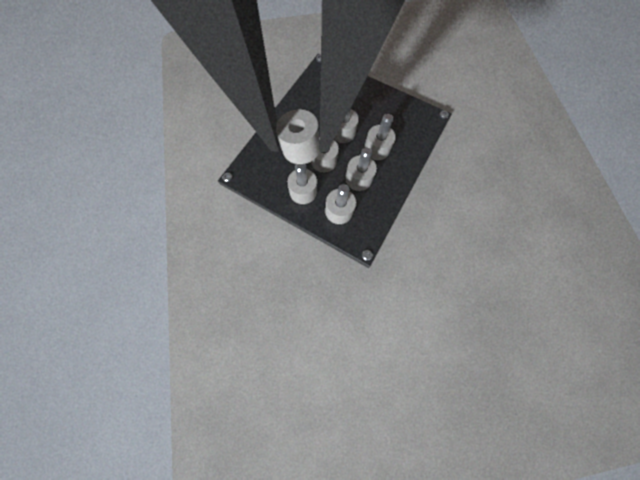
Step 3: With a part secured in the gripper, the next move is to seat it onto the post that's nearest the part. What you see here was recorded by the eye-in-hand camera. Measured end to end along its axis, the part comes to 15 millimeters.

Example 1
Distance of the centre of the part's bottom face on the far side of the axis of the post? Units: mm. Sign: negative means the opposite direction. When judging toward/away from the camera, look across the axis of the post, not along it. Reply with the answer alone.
-4

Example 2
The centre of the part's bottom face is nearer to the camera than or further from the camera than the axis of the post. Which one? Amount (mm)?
4 mm nearer

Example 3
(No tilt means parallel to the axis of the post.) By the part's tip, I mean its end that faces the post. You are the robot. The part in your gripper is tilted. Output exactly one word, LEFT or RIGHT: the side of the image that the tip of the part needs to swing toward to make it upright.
LEFT

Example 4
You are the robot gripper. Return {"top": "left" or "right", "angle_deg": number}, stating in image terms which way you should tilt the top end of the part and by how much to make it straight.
{"top": "right", "angle_deg": 5.4}
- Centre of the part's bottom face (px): (301, 148)
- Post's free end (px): (300, 165)
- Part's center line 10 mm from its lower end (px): (298, 133)
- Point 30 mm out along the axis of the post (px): (296, 129)
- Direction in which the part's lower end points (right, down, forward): [0.09, 0.32, 0.94]
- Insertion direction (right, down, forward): [-0.01, 0.29, 0.96]
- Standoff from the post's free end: 22 mm
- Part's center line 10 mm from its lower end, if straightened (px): (300, 134)
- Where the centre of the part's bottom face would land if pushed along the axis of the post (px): (303, 172)
